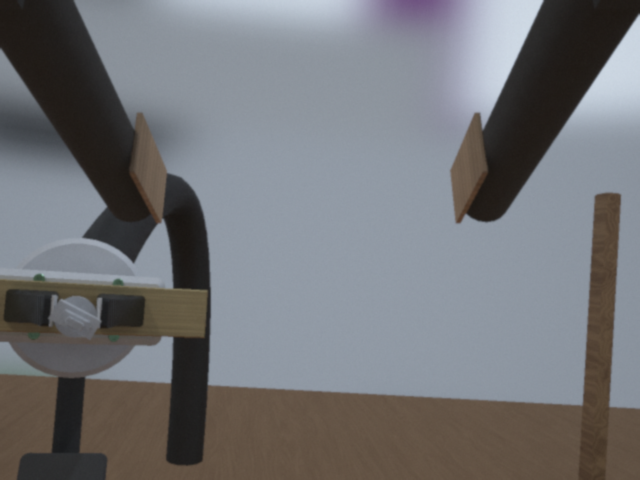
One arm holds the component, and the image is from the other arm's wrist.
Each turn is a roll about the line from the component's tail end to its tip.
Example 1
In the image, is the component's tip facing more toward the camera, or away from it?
toward
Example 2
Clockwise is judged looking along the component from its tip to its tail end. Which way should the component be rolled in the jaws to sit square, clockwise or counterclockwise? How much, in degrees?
counterclockwise, 26 degrees
